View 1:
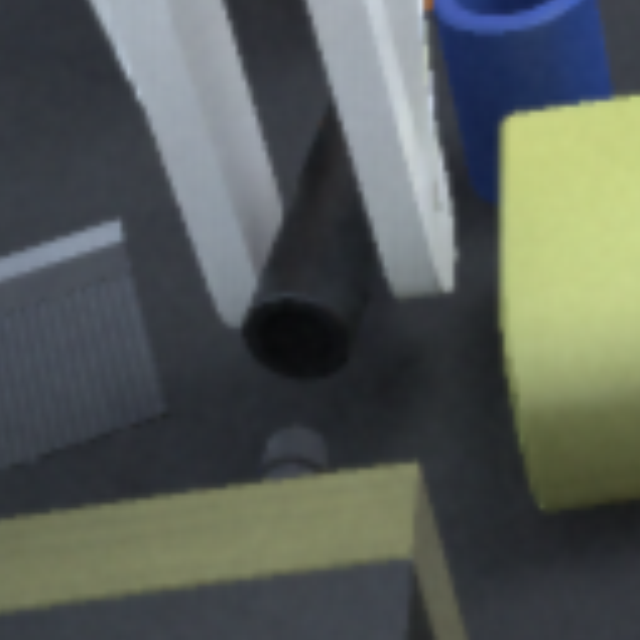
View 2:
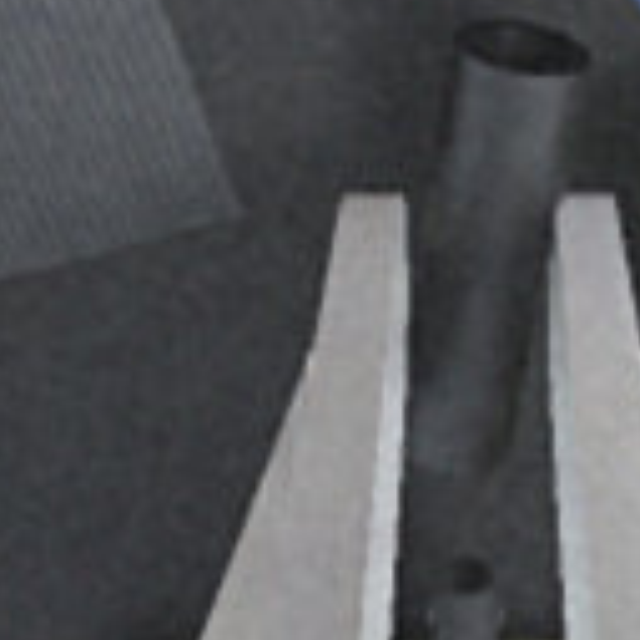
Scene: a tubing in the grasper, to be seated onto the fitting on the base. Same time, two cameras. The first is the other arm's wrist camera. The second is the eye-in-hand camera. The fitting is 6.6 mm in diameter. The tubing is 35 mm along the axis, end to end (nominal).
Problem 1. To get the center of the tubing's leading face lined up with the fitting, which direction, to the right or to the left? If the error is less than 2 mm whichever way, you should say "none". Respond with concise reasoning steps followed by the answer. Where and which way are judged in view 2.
Leading end at (450, 438), fitting at (466, 576)
Gap along the axis ≈ 14.9 mm
Pushed straight on, it lands at (449, 578)
Its miss has a component of 16.5 px to the left
Scale that way ≈ 11.49 px/mm
Offset = 16.5 / 11.49 = 1.4 mm
Answer: none
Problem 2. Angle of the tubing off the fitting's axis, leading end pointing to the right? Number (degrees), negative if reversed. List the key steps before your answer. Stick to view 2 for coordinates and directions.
Leading end at (450, 438)
30 mm back along its center line: (511, 109)
If it were straight, that would be at (451, 105)
The difference has a component of 59.9 px to the right
At about 13.56 px/mm, that's 59.9 / 13.56 = 4.4 mm
Its tail end leans asin(4.4 / 30) = 8° that way, so its leading end points to the left
Answer: -8
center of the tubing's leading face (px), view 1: (295, 339)
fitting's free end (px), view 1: (297, 449)
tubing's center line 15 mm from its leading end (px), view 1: (333, 236)
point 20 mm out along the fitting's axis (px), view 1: (317, 303)
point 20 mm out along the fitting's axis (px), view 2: (468, 385)
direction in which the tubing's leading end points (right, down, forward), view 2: [-0.17, 0.86, 0.48]
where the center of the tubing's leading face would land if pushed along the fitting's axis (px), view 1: (280, 449)
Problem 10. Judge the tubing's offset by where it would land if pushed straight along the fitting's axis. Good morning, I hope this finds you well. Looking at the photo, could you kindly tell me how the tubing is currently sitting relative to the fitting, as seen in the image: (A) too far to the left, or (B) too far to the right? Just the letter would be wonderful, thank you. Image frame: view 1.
A
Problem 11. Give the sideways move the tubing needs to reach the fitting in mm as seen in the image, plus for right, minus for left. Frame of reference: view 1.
+1.4 mm
